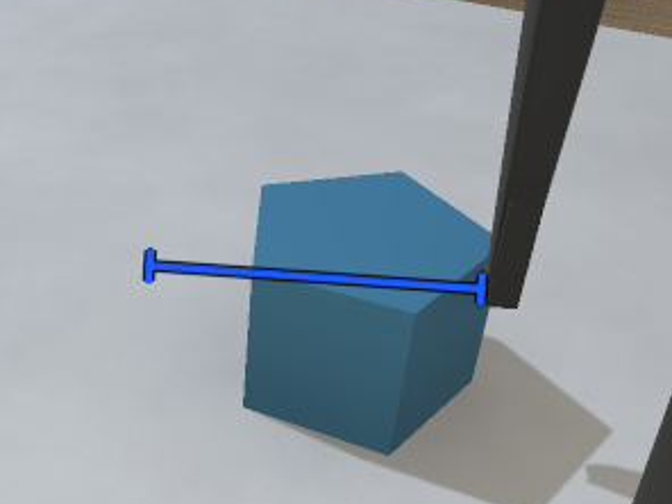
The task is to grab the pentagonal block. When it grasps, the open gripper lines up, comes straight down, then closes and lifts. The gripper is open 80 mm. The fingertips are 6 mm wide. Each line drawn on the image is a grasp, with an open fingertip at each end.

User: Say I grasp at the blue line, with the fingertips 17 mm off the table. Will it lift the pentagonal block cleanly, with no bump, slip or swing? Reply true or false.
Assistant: true
